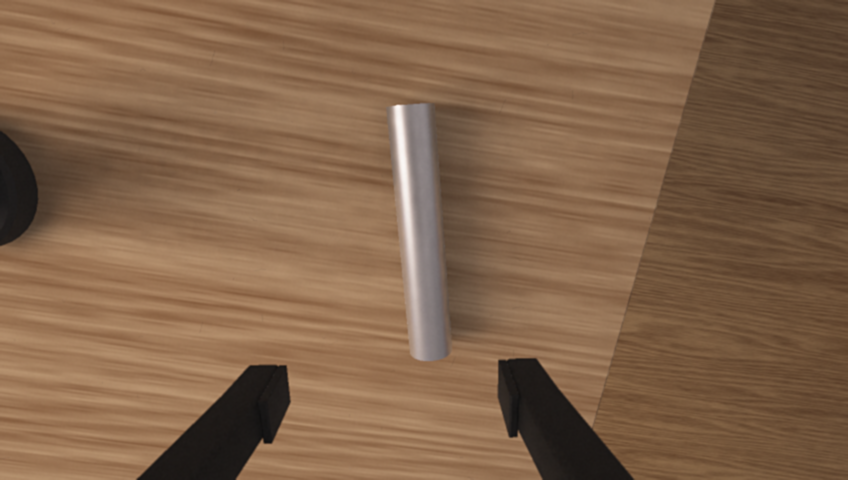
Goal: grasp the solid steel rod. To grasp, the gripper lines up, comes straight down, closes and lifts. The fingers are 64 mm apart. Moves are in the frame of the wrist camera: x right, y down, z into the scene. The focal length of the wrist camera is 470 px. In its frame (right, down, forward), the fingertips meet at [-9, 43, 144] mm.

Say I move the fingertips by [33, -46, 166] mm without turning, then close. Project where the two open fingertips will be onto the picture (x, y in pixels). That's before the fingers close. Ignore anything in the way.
[411, 236] and [508, 234]

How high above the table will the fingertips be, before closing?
16 mm

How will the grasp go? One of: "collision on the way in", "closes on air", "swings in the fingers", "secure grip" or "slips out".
collision on the way in
